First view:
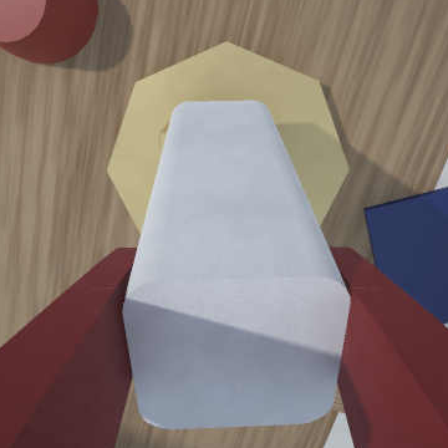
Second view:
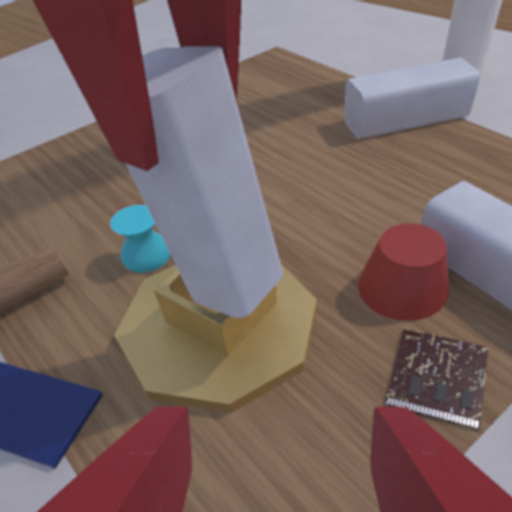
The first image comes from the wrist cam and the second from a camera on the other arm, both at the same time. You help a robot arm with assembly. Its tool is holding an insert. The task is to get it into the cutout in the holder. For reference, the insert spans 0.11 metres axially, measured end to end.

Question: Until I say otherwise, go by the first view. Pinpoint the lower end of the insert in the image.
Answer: (221, 147)

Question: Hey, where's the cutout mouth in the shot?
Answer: (216, 186)

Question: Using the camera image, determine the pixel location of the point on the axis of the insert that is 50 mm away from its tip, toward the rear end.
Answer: (225, 206)

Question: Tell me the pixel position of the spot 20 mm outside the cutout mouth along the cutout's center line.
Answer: (215, 201)

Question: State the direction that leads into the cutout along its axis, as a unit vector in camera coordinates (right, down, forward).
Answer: [0.01, -0.31, 0.95]

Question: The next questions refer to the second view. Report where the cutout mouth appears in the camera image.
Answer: (214, 279)

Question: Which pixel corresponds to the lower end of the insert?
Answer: (237, 284)

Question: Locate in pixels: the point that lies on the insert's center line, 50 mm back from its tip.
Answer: (207, 207)

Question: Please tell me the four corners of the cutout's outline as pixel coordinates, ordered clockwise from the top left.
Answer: (164, 288), (209, 247), (263, 271), (220, 316)

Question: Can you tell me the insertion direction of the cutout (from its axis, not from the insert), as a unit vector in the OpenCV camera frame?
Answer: [0.06, 0.61, 0.79]

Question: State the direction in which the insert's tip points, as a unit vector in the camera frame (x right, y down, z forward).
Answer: [0.22, 0.64, 0.74]

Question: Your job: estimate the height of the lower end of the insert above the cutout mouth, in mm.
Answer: 8.6 mm

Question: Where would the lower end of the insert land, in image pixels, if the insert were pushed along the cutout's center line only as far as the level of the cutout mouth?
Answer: (239, 295)

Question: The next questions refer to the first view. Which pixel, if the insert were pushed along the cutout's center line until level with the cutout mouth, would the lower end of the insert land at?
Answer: (221, 143)

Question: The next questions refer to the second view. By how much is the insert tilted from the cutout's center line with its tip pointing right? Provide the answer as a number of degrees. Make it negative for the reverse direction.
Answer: 9

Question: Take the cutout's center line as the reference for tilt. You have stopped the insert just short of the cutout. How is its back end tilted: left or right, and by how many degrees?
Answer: Left, 9°

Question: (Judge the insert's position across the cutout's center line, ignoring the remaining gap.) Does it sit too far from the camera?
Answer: No.

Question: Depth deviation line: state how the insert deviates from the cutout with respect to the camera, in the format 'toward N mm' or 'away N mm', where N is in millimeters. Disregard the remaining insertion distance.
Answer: toward 16.5 mm

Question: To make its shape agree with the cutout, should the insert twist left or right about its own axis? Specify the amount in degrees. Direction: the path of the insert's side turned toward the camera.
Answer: 0°

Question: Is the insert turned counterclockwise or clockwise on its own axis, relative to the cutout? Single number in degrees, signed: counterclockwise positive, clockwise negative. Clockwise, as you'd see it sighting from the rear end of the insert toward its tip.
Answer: 0

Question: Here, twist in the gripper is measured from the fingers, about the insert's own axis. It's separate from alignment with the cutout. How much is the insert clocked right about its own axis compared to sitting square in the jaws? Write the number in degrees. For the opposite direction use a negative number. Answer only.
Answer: 0

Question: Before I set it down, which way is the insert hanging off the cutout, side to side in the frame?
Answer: Right

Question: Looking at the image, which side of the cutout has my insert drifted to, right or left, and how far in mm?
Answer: Right, 12.2 mm

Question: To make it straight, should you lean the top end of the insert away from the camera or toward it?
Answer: toward

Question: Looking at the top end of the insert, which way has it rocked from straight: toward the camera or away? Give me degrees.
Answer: Away from the camera, 5°

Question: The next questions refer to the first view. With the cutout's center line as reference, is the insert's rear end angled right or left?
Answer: Right

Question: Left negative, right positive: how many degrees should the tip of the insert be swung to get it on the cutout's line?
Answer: 4°
